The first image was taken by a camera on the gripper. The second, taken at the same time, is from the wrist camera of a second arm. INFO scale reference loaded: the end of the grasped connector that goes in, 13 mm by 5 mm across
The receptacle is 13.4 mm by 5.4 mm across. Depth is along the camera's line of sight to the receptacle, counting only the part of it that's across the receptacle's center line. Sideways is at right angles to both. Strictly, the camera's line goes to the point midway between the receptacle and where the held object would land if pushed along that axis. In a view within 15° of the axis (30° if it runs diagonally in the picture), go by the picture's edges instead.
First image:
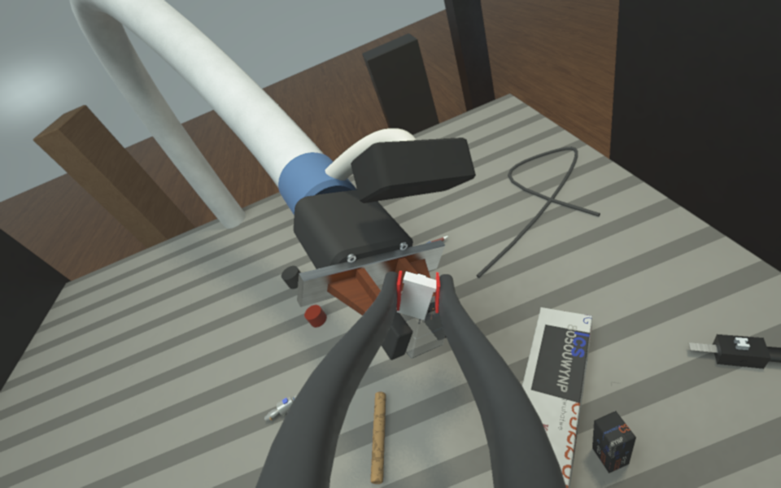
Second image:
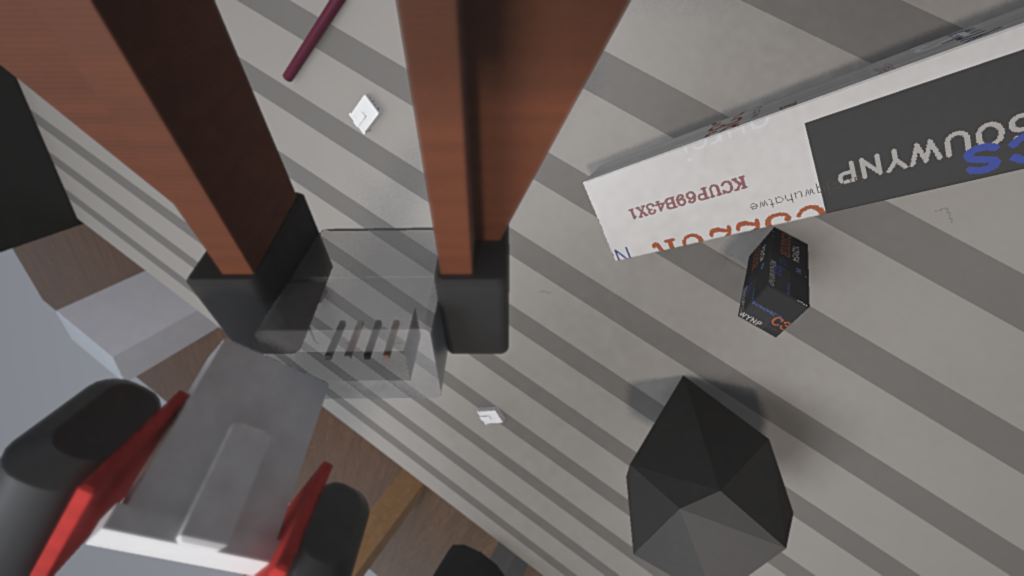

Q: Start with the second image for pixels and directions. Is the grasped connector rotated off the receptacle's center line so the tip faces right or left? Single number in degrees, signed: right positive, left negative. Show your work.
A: Tip at (272, 369)
20 mm back along its center line: (188, 550)
If it were straight, that would be at (176, 541)
The difference has a component of 13.7 px right
At about 12.37 px/mm, that's 13.7 / 12.37 = 1.1 mm
Its back end leans asin(1.1 / 20) = 3° that way, so its tip points left
Answer: -3
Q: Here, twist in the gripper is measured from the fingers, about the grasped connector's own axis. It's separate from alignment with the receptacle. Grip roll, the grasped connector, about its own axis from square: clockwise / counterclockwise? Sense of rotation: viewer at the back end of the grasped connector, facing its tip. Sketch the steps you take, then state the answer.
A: Across its tip, its midline runs from (217, 346) to (320, 389)
Square in the fingers, that would run from (215, 349) to (323, 386)
So it's rolled about 8° clockwise
Answer: clockwise
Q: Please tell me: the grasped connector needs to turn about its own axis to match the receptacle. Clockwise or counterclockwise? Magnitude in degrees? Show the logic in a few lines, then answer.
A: Across its tip, its midline runs from (217, 346) to (320, 389)
Matched to the receptacle, that would run from (219, 369) to (324, 368)
So it's rolled about 46° clockwise
Answer: counterclockwise, 46°
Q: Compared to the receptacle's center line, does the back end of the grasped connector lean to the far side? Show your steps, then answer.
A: If it were straight, the grasped connector would be seen about 54° from end-on
It's seen about 59° from end-on
Its back end leans 59 - 54 = 5° to the far side, so its tip points to the near side
Answer: yes
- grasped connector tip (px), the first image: (411, 312)
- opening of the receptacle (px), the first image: (427, 308)
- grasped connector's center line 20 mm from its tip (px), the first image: (420, 280)
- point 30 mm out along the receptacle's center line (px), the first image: (439, 256)
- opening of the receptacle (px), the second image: (353, 366)
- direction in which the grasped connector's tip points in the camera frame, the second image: [0.00, -0.70, 0.72]
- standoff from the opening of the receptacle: 0.7 mm
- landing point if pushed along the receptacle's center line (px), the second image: (274, 364)
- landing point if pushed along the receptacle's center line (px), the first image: (411, 313)
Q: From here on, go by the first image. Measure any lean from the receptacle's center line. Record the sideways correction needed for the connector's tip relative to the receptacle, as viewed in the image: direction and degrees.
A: Right, 4°
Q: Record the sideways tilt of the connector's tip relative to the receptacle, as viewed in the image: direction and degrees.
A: Left, 4°
